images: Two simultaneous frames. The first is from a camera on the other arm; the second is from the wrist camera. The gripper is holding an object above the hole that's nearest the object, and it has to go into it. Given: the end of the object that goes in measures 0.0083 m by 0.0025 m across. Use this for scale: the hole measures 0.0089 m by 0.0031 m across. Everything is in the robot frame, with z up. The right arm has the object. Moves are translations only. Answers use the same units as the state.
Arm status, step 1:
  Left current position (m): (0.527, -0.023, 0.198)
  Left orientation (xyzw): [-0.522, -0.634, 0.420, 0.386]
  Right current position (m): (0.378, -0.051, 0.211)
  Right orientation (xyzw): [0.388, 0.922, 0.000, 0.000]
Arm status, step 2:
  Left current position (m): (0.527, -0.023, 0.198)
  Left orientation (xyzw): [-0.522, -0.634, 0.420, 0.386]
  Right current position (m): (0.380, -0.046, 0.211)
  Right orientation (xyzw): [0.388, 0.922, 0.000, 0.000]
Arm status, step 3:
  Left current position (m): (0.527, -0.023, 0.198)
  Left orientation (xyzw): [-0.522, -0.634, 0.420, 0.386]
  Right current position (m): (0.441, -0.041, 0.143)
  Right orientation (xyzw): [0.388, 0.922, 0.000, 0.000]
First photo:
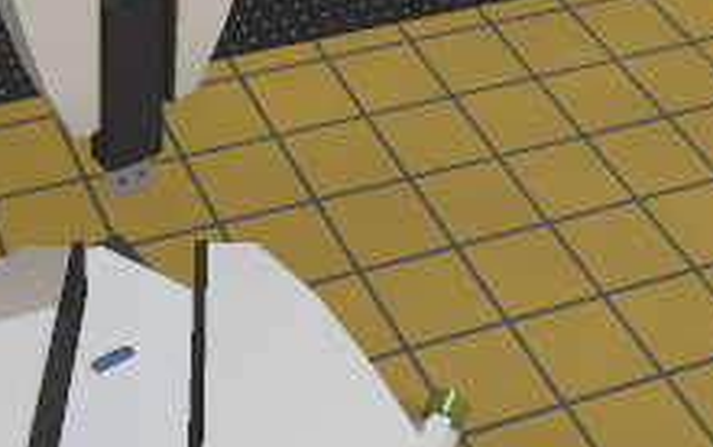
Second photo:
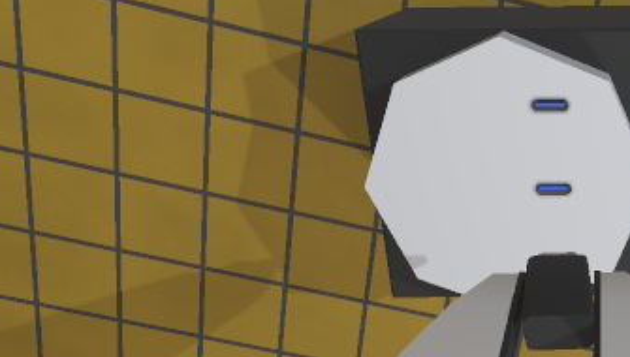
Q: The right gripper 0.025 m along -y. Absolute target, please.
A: (0.441, -0.066, 0.143)
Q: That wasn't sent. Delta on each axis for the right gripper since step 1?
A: (0.063, 0.010, -0.068)
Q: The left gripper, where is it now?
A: (0.527, -0.023, 0.198)
